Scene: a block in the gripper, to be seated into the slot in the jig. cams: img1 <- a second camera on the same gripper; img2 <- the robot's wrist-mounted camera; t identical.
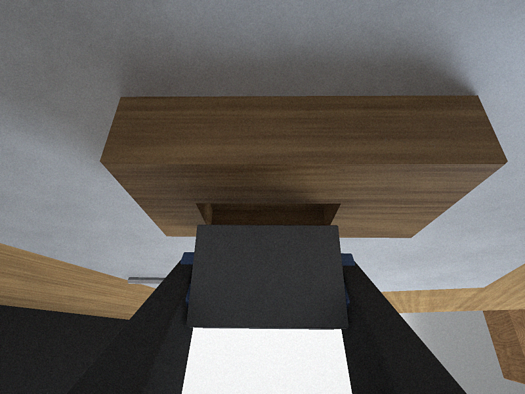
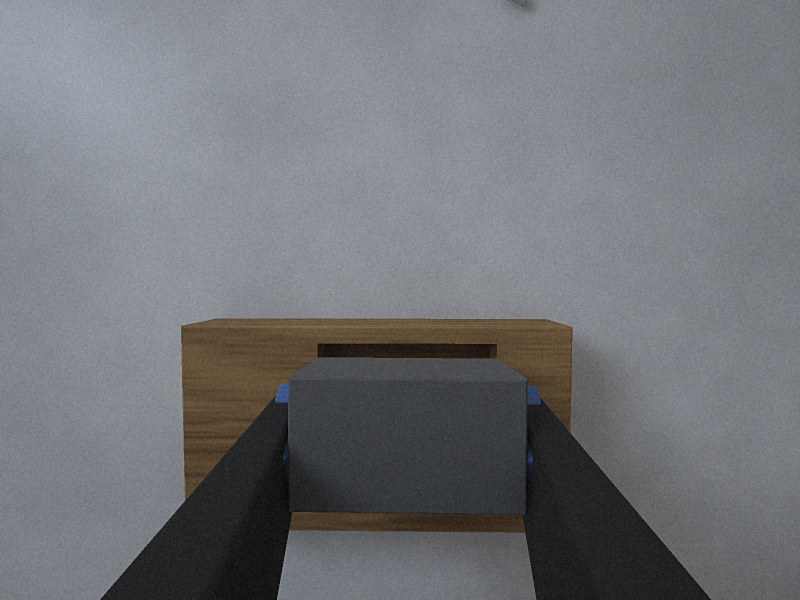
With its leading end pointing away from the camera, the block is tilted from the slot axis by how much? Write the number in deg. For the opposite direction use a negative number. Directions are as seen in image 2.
2.7

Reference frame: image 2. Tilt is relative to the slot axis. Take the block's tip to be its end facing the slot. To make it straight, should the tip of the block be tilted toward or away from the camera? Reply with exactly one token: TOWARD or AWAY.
TOWARD

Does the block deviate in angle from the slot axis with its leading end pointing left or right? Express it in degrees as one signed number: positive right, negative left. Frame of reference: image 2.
0.1

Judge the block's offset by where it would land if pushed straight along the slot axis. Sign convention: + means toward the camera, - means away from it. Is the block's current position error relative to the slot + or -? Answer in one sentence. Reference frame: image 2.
The error is -.
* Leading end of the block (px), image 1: [267, 236]
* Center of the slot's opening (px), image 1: [267, 220]
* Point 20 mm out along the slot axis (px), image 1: [267, 268]
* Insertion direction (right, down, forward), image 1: [0.01, -0.89, 0.46]
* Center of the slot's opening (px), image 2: [406, 396]
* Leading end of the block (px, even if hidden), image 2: [407, 407]
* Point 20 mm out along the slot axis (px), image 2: [406, 416]
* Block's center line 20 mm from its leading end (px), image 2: [407, 428]
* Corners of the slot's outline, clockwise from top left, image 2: [317, 343], [496, 343], [495, 448], [318, 447]
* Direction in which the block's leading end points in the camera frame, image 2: [0.02, 0.00, 1.00]
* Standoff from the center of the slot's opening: 7 mm
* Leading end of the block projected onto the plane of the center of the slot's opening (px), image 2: [407, 400]
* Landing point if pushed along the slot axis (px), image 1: [267, 219]
